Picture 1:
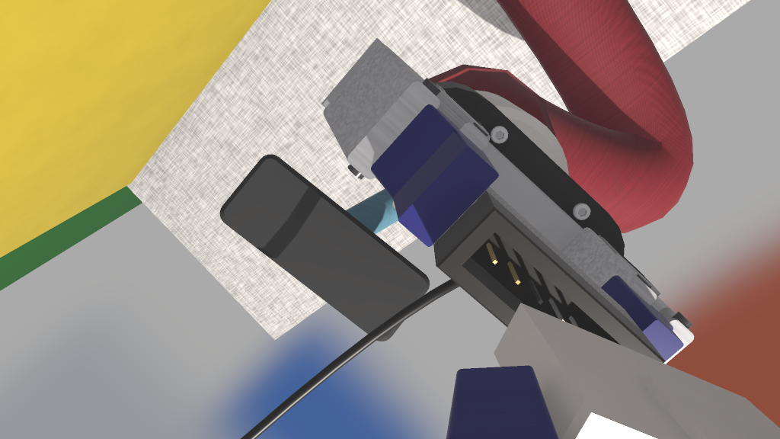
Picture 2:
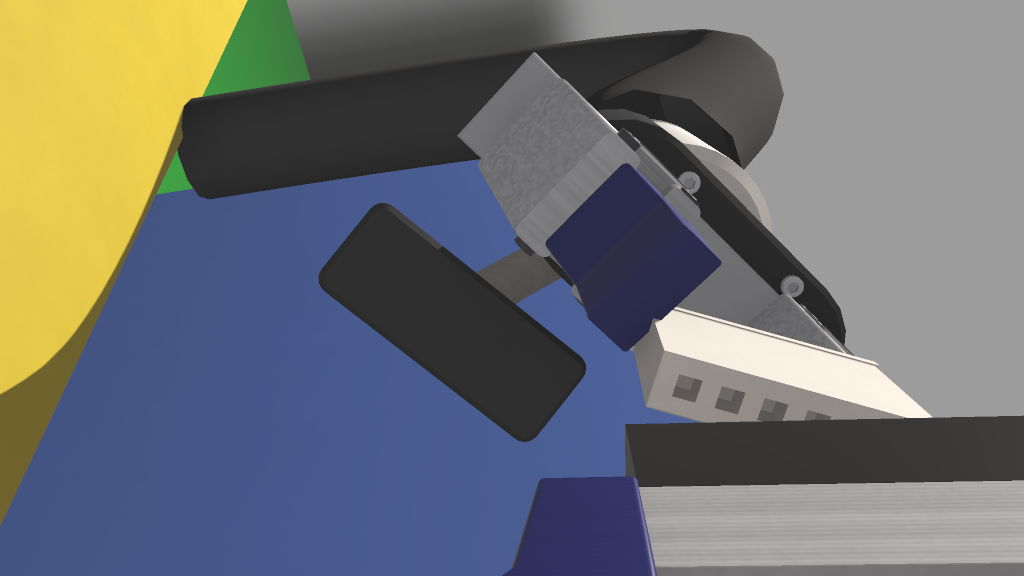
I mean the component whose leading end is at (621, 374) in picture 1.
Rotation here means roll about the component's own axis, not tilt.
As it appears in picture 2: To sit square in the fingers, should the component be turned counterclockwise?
no
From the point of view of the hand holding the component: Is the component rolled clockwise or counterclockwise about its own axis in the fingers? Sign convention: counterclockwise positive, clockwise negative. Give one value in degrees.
-28.8
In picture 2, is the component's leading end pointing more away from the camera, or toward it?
toward
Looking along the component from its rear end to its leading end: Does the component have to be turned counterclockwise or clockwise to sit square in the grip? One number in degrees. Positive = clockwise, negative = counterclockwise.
-28.8
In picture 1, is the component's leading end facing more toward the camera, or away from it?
away
